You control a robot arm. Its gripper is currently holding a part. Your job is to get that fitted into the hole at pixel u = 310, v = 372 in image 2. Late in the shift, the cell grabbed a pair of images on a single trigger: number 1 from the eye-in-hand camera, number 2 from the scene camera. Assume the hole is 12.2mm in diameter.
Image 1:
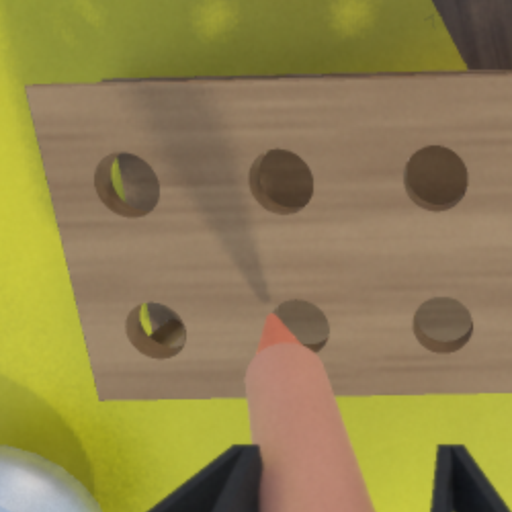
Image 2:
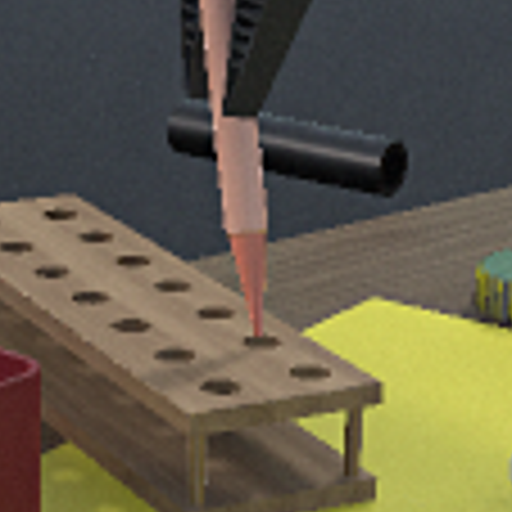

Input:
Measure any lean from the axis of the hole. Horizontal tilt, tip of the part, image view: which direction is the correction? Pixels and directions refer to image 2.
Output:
Left
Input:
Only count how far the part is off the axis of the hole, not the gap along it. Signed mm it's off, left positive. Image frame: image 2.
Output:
15.4 mm
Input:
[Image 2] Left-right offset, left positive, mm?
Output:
15.4 mm
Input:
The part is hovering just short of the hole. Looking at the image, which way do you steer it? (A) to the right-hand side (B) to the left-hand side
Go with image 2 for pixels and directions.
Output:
A
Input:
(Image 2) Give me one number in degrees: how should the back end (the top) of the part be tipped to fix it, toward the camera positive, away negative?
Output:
+16.7°
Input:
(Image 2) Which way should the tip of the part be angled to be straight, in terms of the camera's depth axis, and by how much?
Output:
Away from the camera, 16.7°
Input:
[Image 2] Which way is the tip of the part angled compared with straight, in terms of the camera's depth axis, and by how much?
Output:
Toward the camera, 16.7°
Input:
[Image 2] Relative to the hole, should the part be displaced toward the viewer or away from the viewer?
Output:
Toward the viewer
